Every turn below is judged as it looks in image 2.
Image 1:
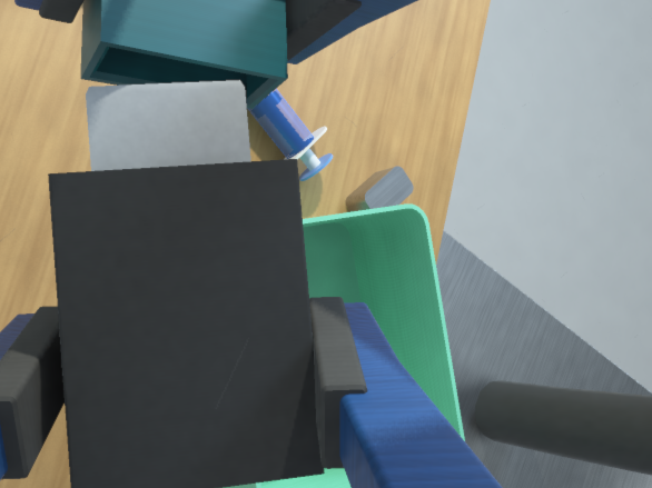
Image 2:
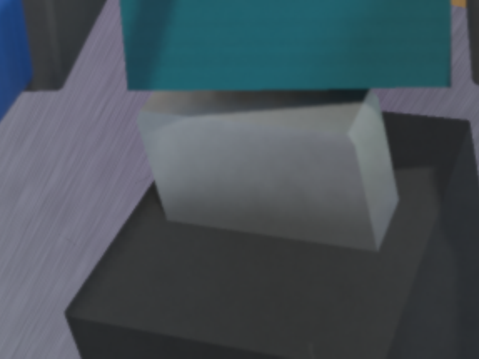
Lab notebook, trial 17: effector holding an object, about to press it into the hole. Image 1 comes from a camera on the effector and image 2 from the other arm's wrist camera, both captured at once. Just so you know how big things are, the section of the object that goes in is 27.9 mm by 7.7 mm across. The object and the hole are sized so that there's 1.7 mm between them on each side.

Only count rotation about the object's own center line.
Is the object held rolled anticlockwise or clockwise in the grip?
Anticlockwise

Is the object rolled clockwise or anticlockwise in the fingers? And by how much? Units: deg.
9° anticlockwise

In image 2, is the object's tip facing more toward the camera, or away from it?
Toward
